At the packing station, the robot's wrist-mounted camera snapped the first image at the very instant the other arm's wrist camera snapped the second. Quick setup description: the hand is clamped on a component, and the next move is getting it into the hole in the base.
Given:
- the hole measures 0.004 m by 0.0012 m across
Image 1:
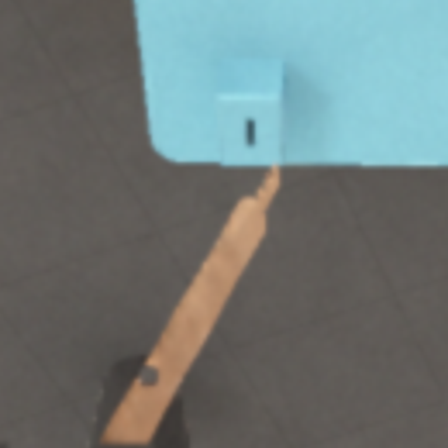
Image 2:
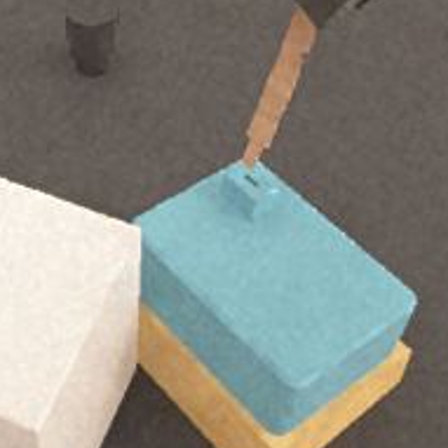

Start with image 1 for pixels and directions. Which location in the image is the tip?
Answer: (276, 174)
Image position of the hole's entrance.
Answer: (249, 132)
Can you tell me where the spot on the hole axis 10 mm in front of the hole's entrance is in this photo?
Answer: (240, 193)
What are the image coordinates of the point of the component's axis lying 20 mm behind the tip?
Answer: (194, 317)
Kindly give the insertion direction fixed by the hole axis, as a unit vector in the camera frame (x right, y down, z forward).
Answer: [0.02, -0.57, 0.82]
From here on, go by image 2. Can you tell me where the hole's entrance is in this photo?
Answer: (251, 180)
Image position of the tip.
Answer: (247, 165)
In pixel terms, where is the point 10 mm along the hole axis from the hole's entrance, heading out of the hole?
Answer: (260, 149)
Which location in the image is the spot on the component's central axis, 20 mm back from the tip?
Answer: (279, 87)
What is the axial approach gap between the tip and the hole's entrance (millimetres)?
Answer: 7.0
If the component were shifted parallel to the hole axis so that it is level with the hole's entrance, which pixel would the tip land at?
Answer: (241, 187)
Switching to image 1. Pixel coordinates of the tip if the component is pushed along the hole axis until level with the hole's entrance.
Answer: (281, 132)
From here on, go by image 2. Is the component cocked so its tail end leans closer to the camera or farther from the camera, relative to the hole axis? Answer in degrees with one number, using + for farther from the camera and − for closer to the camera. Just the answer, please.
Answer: 18
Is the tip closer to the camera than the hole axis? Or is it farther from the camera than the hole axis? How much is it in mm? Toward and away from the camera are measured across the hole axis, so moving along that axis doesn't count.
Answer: 3.0 mm closer
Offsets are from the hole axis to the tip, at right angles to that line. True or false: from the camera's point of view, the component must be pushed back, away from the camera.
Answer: True
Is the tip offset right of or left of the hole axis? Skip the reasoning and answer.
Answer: Left
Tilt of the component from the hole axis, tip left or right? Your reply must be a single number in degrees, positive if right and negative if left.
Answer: -6
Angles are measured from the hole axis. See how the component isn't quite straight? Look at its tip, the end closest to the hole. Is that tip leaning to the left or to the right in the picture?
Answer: Left
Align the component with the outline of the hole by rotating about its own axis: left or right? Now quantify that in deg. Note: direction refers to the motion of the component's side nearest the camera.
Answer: Hard to tell from this view: probably between 1 degree left and 28 degrees right. A closer look or another angle would help.
